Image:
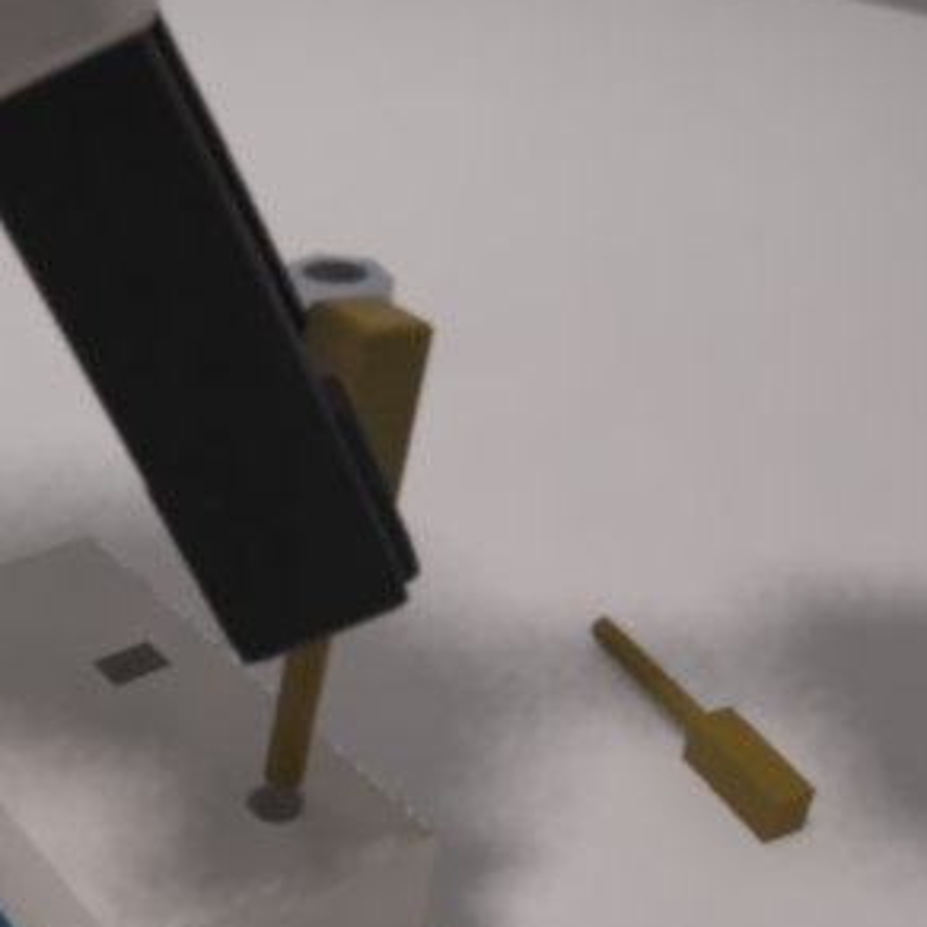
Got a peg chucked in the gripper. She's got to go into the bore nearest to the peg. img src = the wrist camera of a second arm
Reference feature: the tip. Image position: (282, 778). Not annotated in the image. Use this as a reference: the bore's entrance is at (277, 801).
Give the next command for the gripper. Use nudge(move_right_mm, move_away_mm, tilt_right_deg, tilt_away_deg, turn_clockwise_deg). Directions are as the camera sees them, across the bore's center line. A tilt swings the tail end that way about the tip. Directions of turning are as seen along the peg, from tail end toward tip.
nudge(-0.5, -1.5, -7, -3, 0)
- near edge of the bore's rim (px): (276, 820)
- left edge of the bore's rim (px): (248, 800)
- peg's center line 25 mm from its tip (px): (323, 572)
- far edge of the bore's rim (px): (277, 783)
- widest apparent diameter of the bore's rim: 57 px
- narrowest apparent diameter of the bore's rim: 38 px
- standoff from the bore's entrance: 2 mm
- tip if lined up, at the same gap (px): (277, 787)
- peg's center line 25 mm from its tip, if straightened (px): (289, 576)
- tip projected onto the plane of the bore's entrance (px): (282, 792)
